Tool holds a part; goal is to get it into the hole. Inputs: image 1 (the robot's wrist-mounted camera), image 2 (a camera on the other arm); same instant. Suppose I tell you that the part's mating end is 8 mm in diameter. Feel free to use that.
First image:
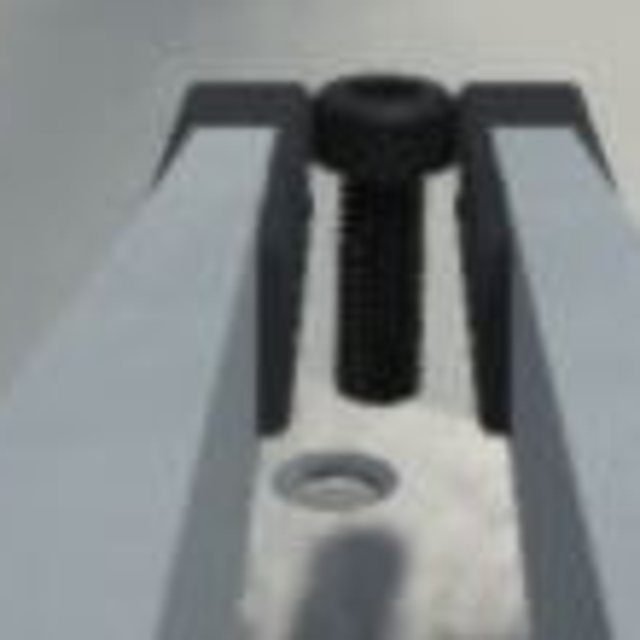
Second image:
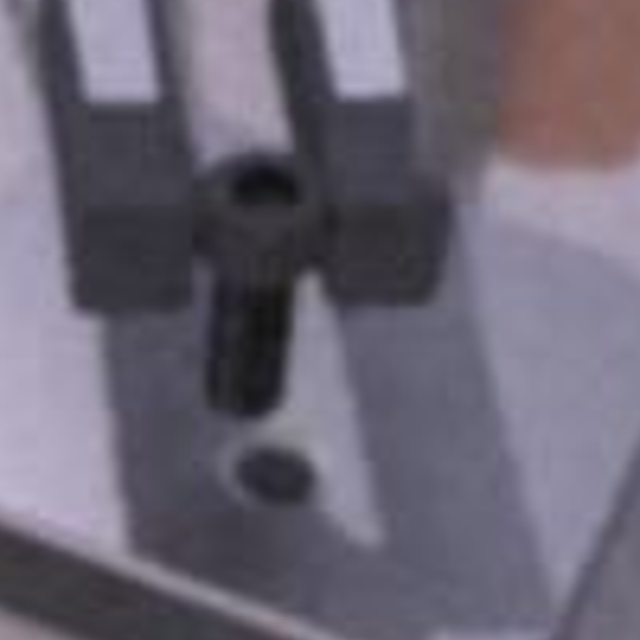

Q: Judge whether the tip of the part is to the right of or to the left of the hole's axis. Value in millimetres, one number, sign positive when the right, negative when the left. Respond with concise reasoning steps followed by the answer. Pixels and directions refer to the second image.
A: Tip at (244, 393), hole at (277, 467)
Gap along the axis ≈ 9.1 mm
Pushed straight in, it lands at (236, 458)
Its miss has a component of 41.8 px to the left
Scale that way ≈ 10.38 px/mm
Offset = 41.8 / 10.38 = 4.0 mm
Final answer: -4.0
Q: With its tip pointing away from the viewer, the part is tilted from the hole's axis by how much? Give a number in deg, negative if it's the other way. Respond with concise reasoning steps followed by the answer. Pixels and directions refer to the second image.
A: Tip at (244, 393)
20 mm back along its center line: (260, 243)
If it were straight, that would be at (264, 241)
The difference has a component of 3.1 px toward the viewer
At about 7.61 px/mm, that's 3.1 / 7.61 = 0.4 mm
Its tail end leans asin(0.4 / 20) = 1° that way, so its tip points away from the viewer
Final answer: +1
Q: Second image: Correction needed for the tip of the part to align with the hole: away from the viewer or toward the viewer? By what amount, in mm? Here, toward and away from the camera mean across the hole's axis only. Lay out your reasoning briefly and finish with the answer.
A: The second image: tip at (244, 393), hole at (277, 467)
The first image: tip at (377, 389), hole at (334, 480)
Let g be the gap along the axis, d the offset away from the second image's camera, and s the offset to the right in the second image
s ≈ -4.0 mm
In the second image it looks 6.4 mm out along the axis: 0.68 g + 0.74 d + 0.01 s = 6.4
In the first image it looks 7.4 mm out along the axis: 0.89 g - 0.44 d + 0.12 s = 7.4
Solving: g = 9.0 mm, d = 0.4 mm
Final answer: 0.4 mm toward
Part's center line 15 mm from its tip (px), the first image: (381, 222)
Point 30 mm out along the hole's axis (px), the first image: (333, 152)
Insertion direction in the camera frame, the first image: [0.00, 0.99, 0.16]
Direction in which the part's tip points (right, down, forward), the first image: [-0.02, 0.99, 0.15]
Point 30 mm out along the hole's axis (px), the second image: (309, 242)
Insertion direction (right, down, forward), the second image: [-0.08, 0.77, 0.63]
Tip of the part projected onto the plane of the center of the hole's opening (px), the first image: (377, 487)
